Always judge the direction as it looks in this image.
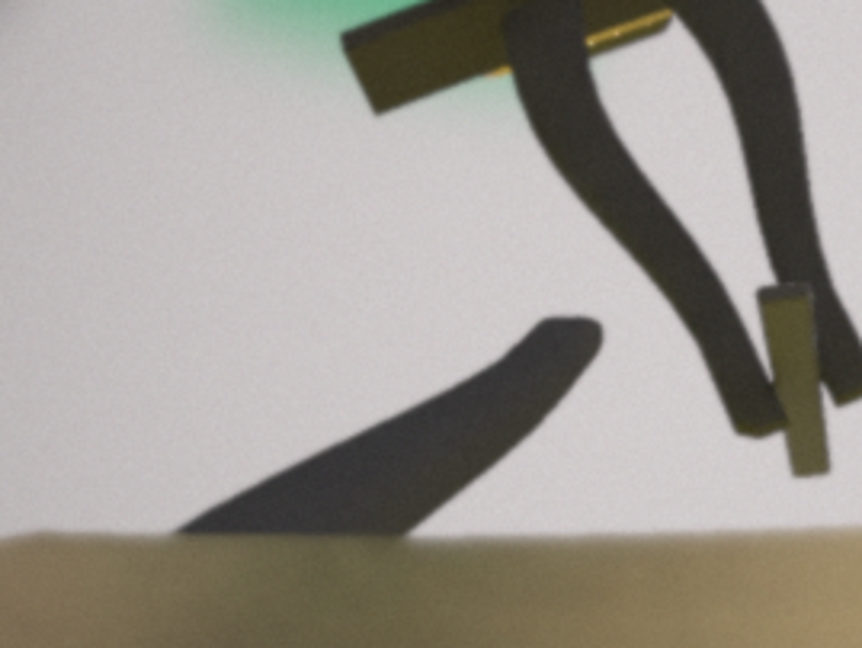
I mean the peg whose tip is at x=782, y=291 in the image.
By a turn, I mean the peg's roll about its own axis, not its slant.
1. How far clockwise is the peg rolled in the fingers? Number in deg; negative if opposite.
17.6
